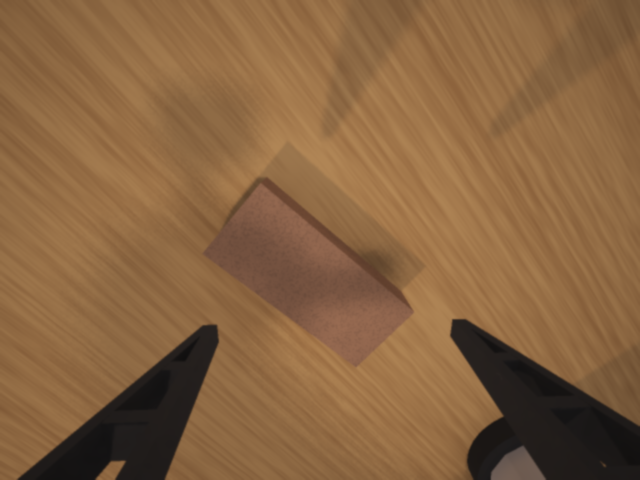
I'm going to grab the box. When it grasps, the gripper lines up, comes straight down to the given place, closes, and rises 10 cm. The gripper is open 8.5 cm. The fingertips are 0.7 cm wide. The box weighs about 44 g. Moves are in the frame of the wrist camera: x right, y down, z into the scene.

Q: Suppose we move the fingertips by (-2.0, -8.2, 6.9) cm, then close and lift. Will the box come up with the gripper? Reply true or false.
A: false

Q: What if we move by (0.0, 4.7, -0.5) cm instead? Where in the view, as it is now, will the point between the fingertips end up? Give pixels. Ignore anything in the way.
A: (336, 470)

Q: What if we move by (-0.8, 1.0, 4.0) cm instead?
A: (315, 327)
